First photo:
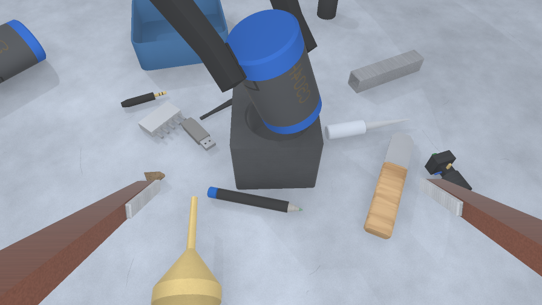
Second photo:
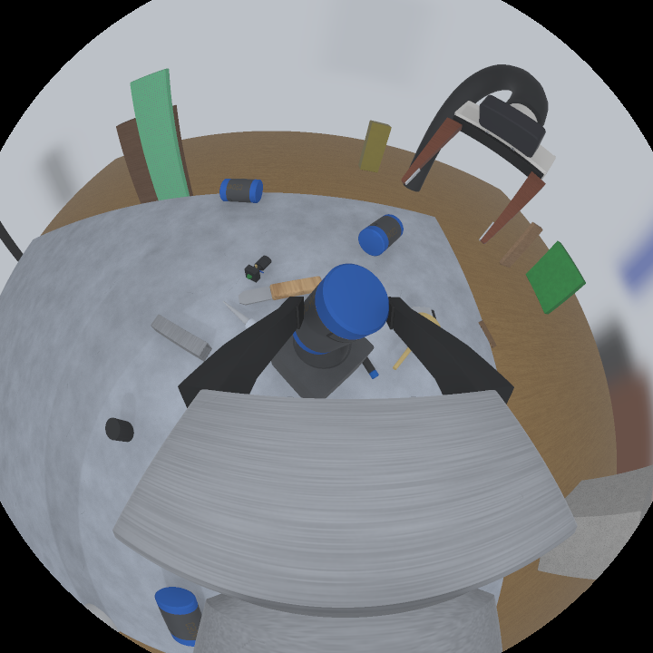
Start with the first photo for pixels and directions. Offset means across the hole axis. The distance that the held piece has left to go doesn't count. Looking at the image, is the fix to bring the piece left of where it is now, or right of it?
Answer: The fix is to bring it left.

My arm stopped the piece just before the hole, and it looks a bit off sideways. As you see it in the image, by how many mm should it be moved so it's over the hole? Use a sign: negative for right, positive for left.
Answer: +11.2 mm

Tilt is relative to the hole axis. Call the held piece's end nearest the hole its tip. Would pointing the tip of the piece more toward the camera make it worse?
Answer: No

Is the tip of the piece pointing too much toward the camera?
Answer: No

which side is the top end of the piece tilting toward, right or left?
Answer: left
